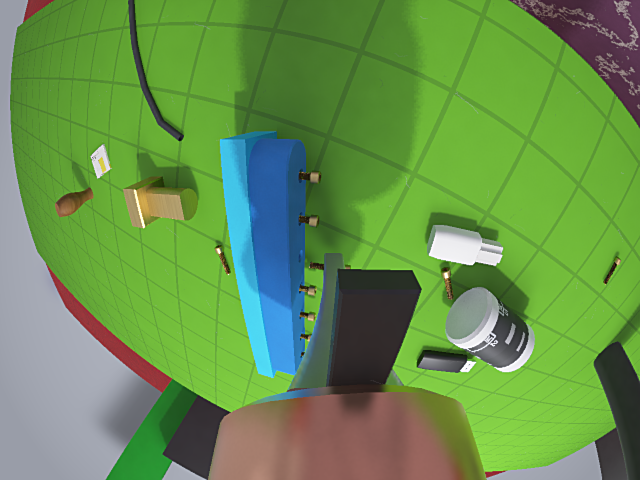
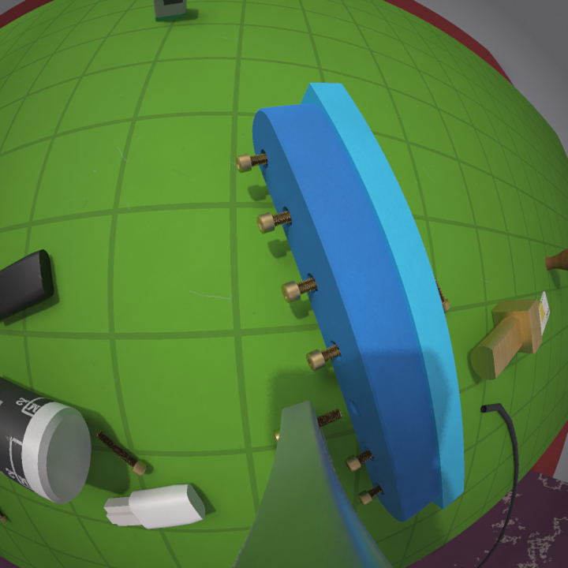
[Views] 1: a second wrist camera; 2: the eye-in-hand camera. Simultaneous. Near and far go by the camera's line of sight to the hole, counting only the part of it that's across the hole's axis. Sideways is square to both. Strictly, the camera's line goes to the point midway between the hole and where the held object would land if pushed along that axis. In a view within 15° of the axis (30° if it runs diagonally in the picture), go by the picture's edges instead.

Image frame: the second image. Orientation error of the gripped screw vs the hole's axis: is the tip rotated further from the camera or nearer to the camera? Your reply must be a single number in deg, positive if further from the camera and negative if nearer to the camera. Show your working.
If it were straight, the gripped screw would be seen about 76° from end-on
It's seen about 79° from end-on
Its tail end leans 79 - 76 = 3° further from the camera, so its tip points nearer to the camera
Final answer: -3

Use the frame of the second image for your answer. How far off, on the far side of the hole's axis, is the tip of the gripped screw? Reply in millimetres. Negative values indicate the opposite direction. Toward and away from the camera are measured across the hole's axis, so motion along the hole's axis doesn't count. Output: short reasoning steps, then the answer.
The second image: tip at (339, 413), hole at (354, 408)
The first image: tip at (310, 265), hole at (300, 256)
Let g be the gap along the axis, d the offset away from the second image's camera, and s the offset downward in the second image
s ≈ -1.1 mm
In the second image it looks 5.1 mm out along the axis: 0.95 g + 0.3 d = 5.1
In the first image it looks 3.7 mm across the axis (down is positive): -0.91 d - 0.41 s = 3.7
Solving: g = 6.5 mm, d = -3.6 mm
Final answer: -3.6

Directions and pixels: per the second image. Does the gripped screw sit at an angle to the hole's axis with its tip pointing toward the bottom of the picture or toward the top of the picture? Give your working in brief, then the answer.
Tip at (339, 413)
20 mm back along its center line: (282, 436)
If it were straight, that would be at (283, 439)
The difference has a component of 2.9 px toward the top of the picture
At about 3.02 px/mm, that's 2.9 / 3.02 = 1.0 mm
Its tail end leans asin(1.0 / 20) = 3° that way, so its tip points toward the bottom of the picture
Final answer: down
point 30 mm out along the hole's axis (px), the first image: (353, 265)
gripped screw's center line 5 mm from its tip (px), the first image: (319, 266)
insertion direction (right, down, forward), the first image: [-0.97, -0.16, 0.19]
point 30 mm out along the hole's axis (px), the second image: (274, 446)
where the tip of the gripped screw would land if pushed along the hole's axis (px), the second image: (356, 404)
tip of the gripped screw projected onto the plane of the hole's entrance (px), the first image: (299, 263)

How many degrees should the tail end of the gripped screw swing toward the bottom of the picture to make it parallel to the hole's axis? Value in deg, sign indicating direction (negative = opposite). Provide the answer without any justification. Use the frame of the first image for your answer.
2

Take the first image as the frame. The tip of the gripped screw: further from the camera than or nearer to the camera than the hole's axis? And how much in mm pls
0.4 mm nearer
